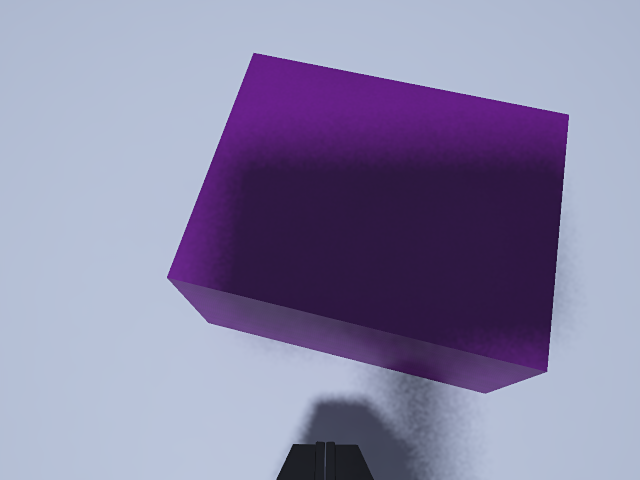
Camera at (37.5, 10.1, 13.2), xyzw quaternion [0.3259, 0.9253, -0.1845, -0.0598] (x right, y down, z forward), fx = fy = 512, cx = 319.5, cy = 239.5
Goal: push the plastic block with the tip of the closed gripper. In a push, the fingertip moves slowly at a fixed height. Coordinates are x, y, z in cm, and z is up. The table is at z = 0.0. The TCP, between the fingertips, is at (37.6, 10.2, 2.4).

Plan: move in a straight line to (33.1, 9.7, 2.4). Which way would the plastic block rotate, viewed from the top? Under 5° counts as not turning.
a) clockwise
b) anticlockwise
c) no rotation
b
